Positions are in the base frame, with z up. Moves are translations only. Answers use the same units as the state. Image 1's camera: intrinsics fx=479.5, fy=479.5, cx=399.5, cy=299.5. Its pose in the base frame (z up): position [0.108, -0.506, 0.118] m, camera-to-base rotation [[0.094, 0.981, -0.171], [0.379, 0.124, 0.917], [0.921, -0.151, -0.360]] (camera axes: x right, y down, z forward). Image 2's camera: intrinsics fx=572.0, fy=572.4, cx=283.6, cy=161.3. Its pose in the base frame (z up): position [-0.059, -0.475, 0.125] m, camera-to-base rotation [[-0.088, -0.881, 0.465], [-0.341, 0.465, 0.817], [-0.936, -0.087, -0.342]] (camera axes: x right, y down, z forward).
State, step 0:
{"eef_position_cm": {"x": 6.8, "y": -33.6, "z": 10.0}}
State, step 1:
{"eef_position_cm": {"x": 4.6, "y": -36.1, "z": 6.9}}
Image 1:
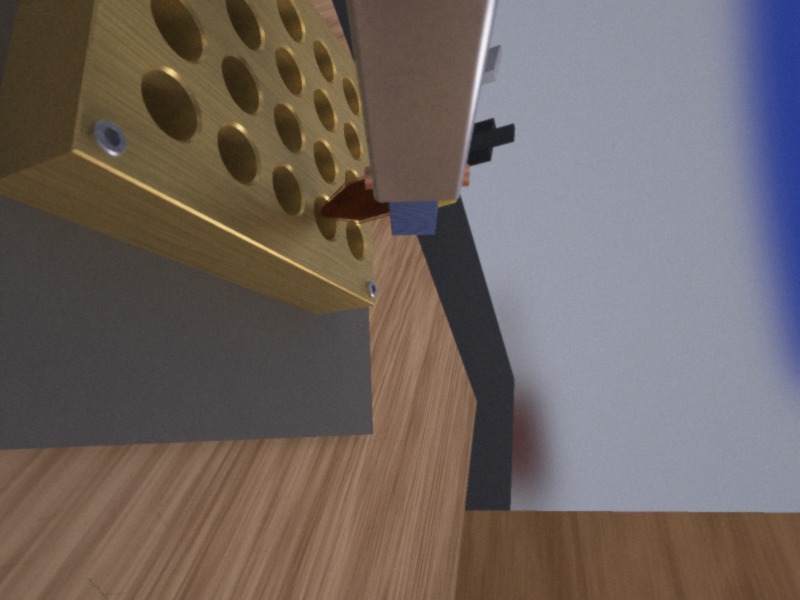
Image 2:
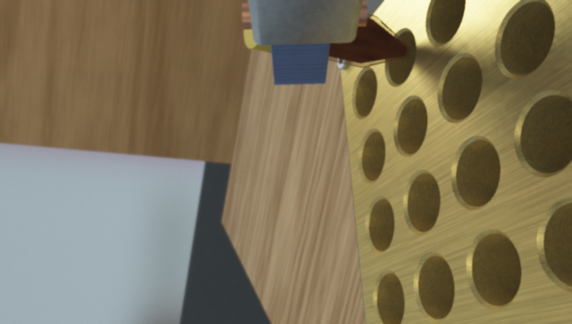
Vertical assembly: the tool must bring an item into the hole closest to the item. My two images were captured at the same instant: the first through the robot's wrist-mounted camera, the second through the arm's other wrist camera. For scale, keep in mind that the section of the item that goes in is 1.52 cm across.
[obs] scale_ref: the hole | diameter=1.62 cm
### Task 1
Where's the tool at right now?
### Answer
{"x": 4.6, "y": -36.1, "z": 6.9}
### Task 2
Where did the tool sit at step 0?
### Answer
{"x": 6.8, "y": -33.6, "z": 10.0}
